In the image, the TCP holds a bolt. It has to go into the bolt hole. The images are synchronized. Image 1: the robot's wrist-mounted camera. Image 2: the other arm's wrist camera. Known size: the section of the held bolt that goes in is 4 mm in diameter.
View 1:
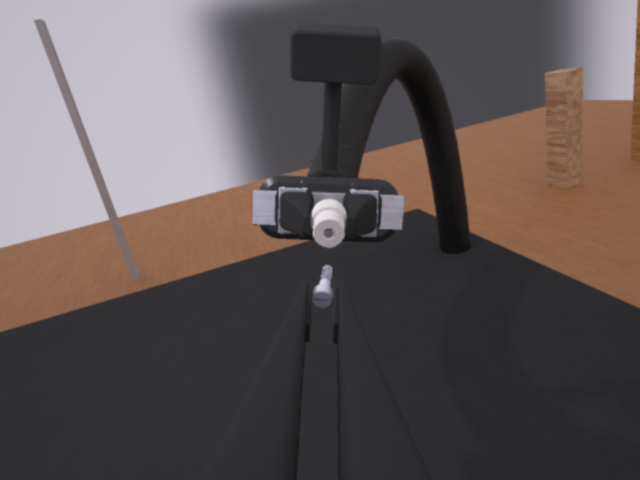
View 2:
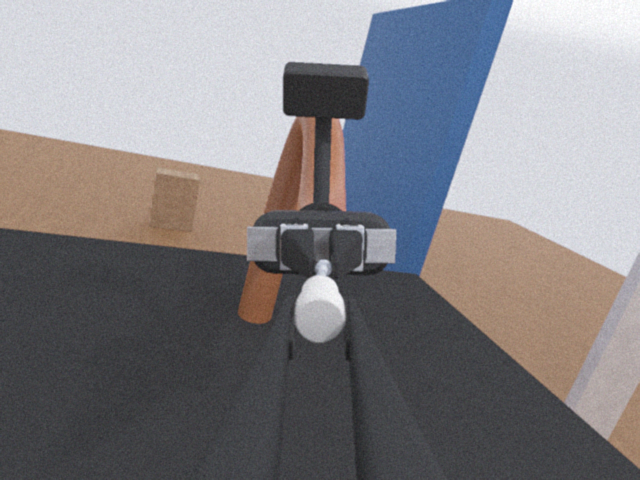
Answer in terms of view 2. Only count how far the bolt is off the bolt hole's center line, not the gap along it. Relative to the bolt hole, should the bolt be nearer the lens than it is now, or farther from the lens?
Nearer
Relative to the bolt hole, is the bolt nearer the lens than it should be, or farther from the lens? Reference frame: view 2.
Farther
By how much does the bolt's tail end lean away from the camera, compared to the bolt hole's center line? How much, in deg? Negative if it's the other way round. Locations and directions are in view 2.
+6
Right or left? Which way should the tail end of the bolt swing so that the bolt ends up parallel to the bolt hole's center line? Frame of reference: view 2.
left
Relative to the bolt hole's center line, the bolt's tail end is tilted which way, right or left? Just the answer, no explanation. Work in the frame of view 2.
right
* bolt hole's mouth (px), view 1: [328, 233]
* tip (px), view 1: [327, 269]
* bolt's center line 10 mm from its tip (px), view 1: [324, 283]
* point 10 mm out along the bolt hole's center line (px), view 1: [328, 242]
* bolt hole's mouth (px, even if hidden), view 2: [319, 292]
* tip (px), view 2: [320, 278]
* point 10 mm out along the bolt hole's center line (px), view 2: [319, 282]
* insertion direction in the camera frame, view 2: [0.00, 0.28, -0.96]
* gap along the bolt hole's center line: 26.1 mm
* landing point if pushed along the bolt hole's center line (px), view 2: [320, 303]
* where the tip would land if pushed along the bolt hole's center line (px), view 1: [328, 243]
